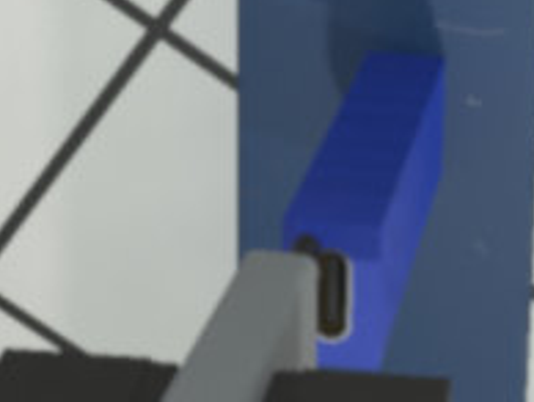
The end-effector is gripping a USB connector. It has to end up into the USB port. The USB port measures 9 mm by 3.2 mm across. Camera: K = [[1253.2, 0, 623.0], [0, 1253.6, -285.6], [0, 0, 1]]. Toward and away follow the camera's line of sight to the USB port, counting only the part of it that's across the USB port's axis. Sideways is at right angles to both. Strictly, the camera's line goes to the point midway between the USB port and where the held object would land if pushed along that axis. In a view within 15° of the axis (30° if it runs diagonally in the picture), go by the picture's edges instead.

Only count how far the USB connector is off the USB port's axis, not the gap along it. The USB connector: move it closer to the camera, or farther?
Farther
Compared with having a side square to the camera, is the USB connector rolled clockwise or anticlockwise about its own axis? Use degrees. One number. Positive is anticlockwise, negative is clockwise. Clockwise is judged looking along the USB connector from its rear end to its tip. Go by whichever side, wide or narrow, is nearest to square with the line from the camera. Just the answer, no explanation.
22
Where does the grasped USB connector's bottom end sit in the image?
(308, 272)
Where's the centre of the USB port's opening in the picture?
(330, 295)
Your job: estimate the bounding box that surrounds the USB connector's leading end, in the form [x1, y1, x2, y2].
[294, 231, 322, 312]
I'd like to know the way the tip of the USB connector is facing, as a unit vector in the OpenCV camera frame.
[0.07, -0.20, 0.98]
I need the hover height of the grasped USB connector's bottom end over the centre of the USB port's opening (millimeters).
1 mm
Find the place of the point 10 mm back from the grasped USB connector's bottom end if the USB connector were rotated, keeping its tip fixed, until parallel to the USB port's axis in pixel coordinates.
(273, 350)
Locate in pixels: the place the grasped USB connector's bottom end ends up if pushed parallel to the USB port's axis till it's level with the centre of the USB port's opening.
(311, 264)
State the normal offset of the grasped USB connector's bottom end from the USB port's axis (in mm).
4 mm
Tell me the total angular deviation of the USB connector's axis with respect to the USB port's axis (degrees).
2°
